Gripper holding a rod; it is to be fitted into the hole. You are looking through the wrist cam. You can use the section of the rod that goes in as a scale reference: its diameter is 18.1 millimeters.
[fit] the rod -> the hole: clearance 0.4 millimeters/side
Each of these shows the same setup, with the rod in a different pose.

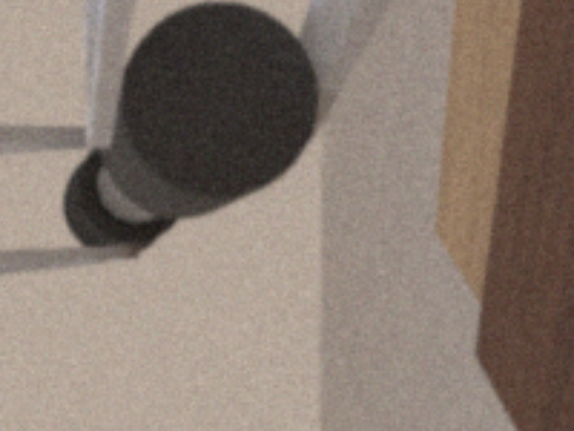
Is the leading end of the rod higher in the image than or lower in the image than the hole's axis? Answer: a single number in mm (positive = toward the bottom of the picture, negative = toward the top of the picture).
0.0
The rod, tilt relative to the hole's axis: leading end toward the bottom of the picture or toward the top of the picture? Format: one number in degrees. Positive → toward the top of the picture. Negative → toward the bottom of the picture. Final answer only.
0
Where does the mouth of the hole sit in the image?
[133, 186]

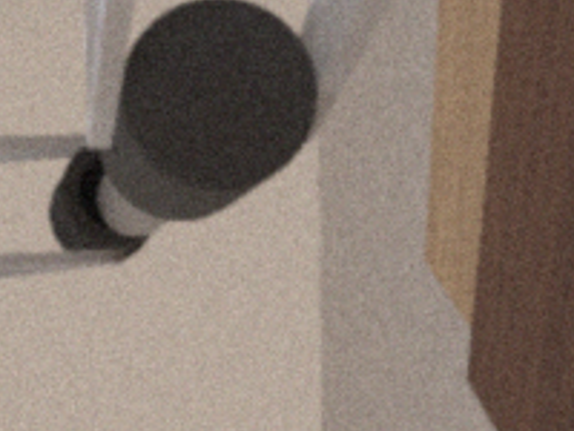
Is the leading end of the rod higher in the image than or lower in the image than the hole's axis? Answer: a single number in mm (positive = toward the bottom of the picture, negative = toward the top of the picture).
3.6
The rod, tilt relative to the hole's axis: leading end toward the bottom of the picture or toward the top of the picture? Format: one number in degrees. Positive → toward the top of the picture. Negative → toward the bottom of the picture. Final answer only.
0
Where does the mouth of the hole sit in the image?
[115, 190]

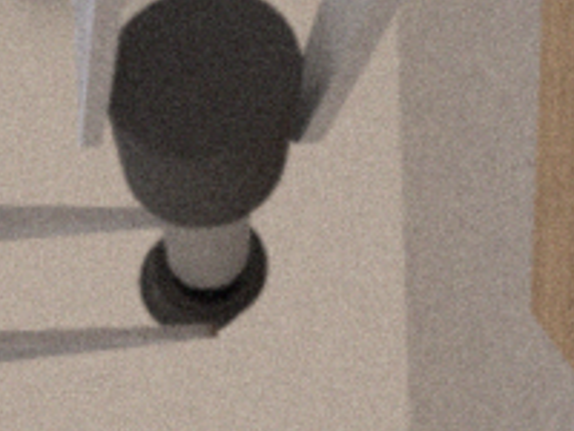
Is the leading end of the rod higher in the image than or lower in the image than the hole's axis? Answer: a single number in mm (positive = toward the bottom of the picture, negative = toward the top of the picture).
-2.4
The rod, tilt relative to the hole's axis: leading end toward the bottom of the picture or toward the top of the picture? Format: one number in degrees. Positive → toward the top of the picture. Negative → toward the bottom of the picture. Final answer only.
-10
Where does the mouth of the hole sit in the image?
[210, 265]

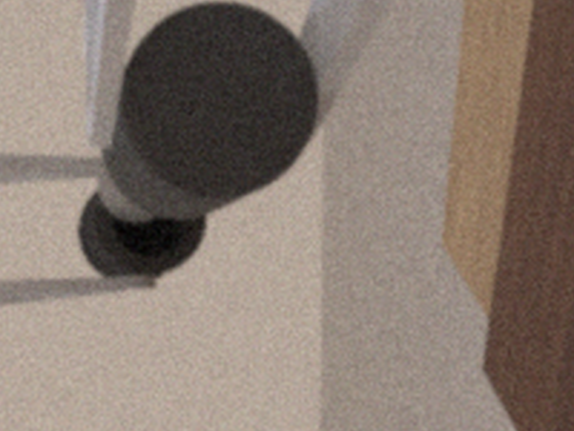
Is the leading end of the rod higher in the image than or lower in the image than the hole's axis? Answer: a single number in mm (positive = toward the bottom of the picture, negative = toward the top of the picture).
-7.6
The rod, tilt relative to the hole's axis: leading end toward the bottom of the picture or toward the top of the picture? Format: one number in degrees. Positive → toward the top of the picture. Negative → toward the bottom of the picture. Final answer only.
0
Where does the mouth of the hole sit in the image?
[151, 218]

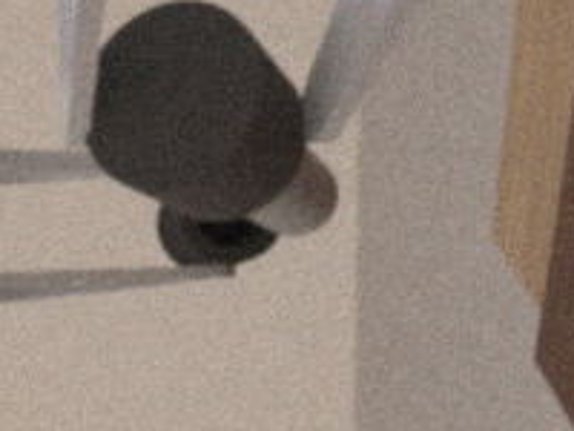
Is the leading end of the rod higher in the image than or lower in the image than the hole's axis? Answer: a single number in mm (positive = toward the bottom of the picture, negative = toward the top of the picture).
-0.1
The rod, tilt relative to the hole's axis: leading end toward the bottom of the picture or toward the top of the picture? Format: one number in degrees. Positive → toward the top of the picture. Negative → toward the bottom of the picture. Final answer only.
-4
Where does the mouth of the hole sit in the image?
[233, 211]
